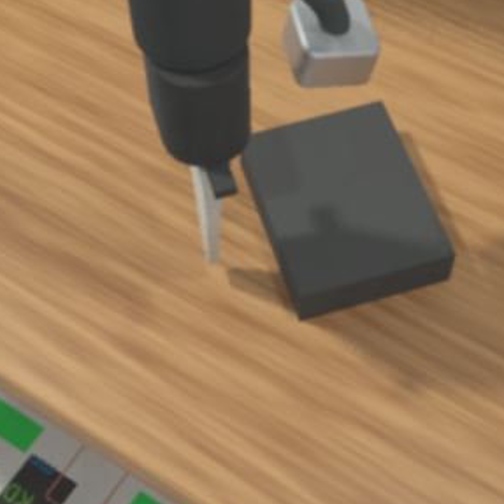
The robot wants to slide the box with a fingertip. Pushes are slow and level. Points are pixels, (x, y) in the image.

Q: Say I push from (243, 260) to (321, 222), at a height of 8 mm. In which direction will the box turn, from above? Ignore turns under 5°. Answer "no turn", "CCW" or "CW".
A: no turn
